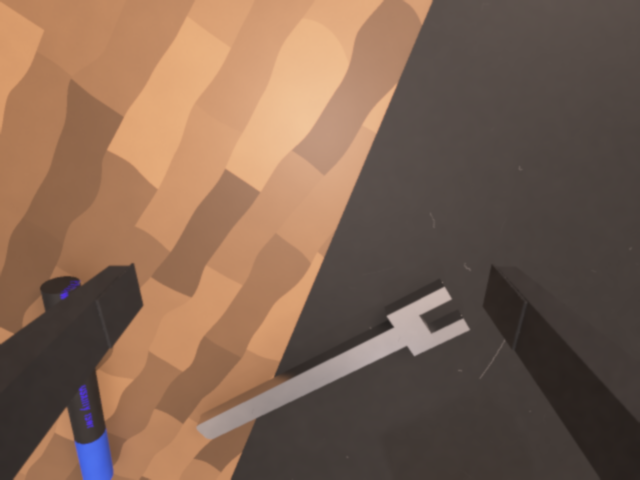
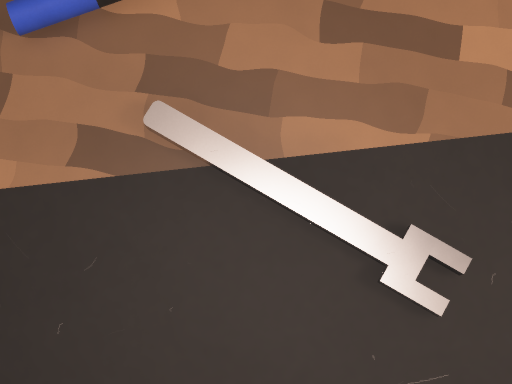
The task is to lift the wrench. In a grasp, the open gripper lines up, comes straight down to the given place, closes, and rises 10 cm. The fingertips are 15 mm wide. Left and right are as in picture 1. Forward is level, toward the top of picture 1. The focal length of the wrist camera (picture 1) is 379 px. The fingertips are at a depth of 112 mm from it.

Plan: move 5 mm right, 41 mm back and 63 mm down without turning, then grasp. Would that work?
No.

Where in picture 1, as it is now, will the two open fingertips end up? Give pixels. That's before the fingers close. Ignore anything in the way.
(222, 288) and (431, 289)

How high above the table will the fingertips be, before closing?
2 mm

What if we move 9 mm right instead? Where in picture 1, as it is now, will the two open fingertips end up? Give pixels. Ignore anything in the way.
(168, 284) and (516, 285)

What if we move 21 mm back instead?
(152, 340) and (474, 341)

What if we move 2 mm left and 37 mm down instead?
(174, 234) and (442, 235)

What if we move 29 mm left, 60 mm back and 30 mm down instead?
(130, 367) and (367, 368)

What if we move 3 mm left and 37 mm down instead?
(173, 235) and (441, 235)

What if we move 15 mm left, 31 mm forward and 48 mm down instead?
(138, 149) and (411, 150)

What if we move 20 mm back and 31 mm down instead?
(183, 287) and (445, 288)

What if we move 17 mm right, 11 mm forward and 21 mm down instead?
(211, 222) and (520, 223)
